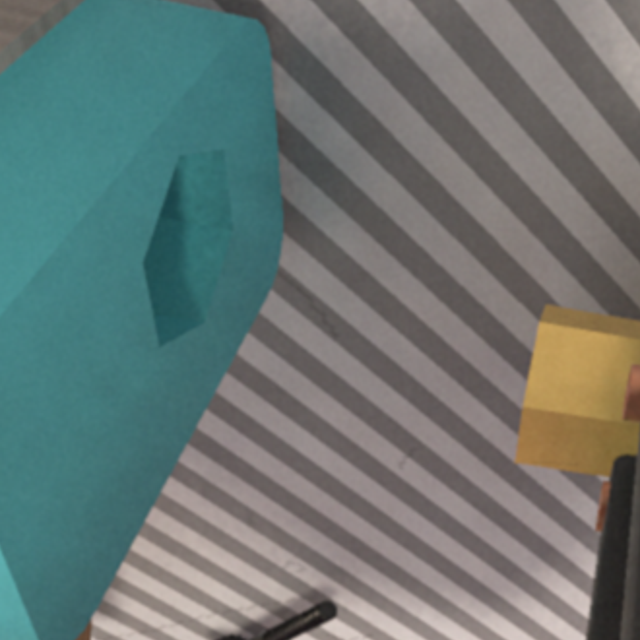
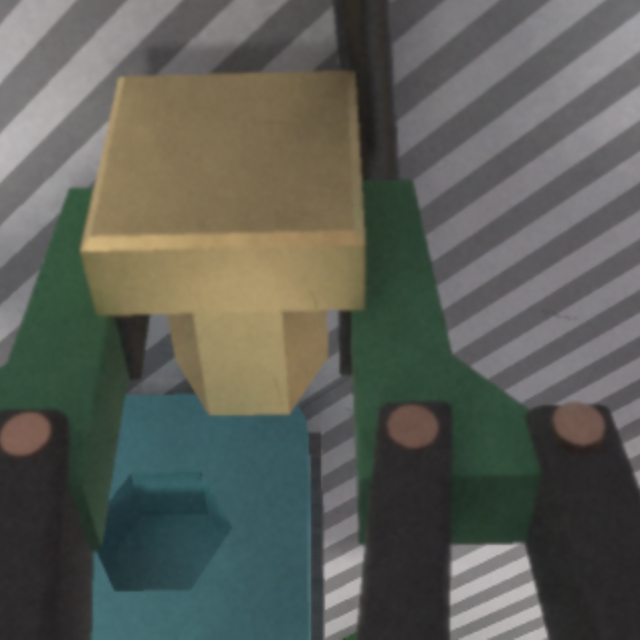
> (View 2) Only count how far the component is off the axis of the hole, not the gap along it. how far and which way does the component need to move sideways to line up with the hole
16.6 mm left
